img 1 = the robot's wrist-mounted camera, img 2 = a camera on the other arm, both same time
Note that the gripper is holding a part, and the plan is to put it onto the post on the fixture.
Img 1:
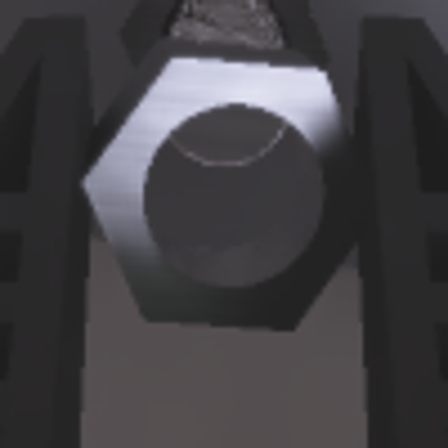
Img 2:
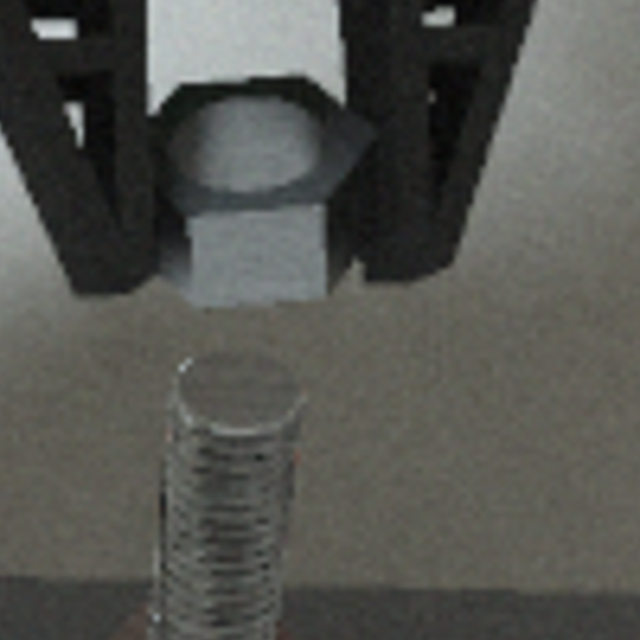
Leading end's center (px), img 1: [214, 165]
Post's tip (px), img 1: [224, 100]
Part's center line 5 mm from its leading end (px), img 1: [228, 187]
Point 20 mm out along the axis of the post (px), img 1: [224, 173]
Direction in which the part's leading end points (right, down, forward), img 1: [-0.14, -0.01, 0.99]
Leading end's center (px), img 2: [255, 238]
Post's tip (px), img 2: [238, 388]
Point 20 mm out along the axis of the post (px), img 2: [267, 108]
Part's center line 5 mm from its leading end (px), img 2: [250, 169]
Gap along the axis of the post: 10 mm
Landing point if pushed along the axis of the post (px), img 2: [241, 369]
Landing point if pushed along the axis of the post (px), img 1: [215, 131]
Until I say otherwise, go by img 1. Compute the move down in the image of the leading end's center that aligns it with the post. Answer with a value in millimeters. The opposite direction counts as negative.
-2
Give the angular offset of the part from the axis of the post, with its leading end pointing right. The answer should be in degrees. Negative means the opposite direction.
-8
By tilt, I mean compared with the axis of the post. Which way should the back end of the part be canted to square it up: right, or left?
It should be canted left.
